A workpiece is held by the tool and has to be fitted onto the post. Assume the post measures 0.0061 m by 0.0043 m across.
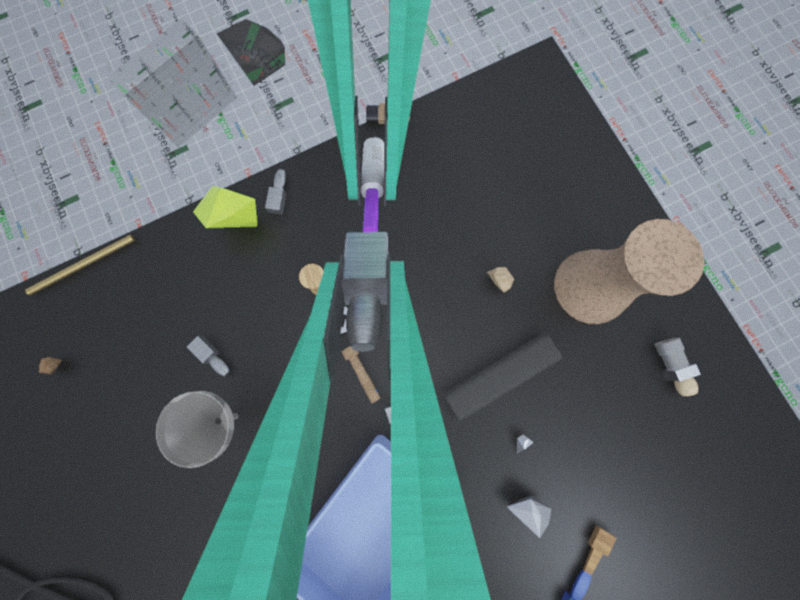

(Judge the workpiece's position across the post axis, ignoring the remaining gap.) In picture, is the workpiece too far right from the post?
No

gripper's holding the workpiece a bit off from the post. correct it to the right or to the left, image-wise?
to the right

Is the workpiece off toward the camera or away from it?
toward

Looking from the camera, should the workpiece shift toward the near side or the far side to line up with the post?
Far side

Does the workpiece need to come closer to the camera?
No.

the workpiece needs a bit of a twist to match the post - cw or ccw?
ccw

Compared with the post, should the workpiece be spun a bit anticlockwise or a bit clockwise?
anticlockwise

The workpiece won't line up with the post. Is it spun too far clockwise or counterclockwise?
It's spun 3° too far clockwise.
